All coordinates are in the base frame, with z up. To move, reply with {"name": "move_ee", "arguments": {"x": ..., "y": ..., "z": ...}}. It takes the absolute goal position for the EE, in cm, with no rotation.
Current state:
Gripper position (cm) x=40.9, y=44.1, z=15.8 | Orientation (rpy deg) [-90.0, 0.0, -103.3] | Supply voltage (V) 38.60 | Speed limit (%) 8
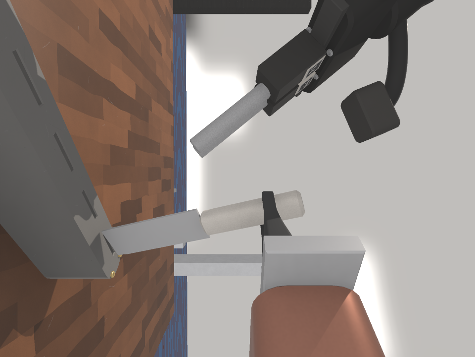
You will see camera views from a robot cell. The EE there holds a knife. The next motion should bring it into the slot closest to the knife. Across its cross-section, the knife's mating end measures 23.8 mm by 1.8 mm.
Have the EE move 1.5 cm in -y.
{"name": "move_ee", "arguments": {"x": 40.9, "y": 42.6, "z": 15.8}}
